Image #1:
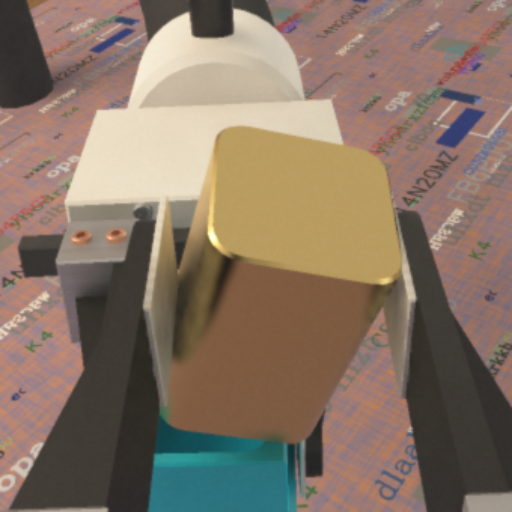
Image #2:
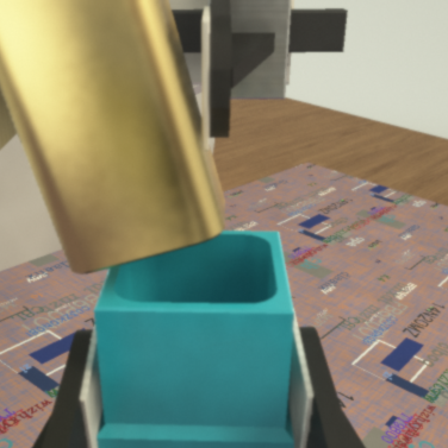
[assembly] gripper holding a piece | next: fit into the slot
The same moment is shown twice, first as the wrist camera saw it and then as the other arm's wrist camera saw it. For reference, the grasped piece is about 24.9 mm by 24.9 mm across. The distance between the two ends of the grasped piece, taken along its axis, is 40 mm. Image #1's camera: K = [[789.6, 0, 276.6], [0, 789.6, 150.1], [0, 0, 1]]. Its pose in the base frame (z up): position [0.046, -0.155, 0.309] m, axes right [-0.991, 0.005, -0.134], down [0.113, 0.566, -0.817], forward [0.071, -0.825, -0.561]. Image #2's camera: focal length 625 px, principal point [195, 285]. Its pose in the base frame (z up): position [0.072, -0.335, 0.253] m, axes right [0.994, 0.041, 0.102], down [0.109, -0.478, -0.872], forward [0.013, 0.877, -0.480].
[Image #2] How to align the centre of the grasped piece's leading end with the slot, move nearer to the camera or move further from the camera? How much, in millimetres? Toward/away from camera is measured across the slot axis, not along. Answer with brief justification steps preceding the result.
Image #2: tip at [153, 234], slot at [197, 264]
Image #1: tip at [238, 366], slot at [195, 385]
Let g be the gap along the axis, d the offset away from image #2's camera, and s the offset to the right in image #2
s ≈ -7.2 mm
In image #2 it looks 5.0 mm out along the axis: 0.89 g + 0.45 d + 0.02 s = 5.0
In image #1 it looks 1.8 mm out along the axis: 0.64 g - 0.77 d + 0.08 s = 1.8
Solving: g = 5.2 mm, d = 1.2 mm
Answer: nearer, 1.2 mm
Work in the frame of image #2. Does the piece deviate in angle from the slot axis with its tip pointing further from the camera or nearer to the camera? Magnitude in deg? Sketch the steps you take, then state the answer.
If it were straight, the piece would be seen about 66° from end-on
It's seen about 75° from end-on
Its rear end leans 75 - 66 = 9° further from the camera, so its tip points nearer to the camera
Answer: nearer, 9°
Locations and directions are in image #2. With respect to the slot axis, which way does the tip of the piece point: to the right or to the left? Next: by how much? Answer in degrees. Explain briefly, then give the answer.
Tip at [153, 234]
30 mm back along its center line: [91, 49]
If it were straight, that would be at [145, 42]
The difference has a component of 56.0 px to the left
At about 6.9 px/mm, that's 56.0 / 6.9 = 8.1 mm
Its rear end leans asin(8.1 / 30) = 16° that way, so its tip points to the right
Answer: right, 16°
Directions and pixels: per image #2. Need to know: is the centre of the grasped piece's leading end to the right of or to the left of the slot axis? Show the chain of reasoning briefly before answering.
Tip at [153, 234], slot at [197, 264]
Gap along the axis ≈ 5.1 mm
Pushed straight in, it lands at [154, 262]
Its miss has a component of 42.9 px to the left
Scale that way ≈ 5.93 px/mm
Offset = 42.9 / 5.93 = 7.2 mm
Answer: left
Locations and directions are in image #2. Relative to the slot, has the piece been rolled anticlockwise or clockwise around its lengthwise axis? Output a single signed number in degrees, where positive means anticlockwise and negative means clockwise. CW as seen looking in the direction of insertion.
1
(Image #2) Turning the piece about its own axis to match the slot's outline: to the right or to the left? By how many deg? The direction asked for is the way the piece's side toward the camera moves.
left, 1°
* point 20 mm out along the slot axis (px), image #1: [184, 298]
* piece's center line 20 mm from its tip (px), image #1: [268, 290]
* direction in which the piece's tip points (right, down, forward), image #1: [-0.26, 0.73, 0.63]
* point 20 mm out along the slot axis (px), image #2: [196, 147]
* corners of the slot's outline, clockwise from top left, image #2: [131, 232], [269, 234], [279, 304], [109, 301]
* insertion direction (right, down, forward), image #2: [0.01, 0.88, 0.48]
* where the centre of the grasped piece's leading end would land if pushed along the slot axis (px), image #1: [239, 387]
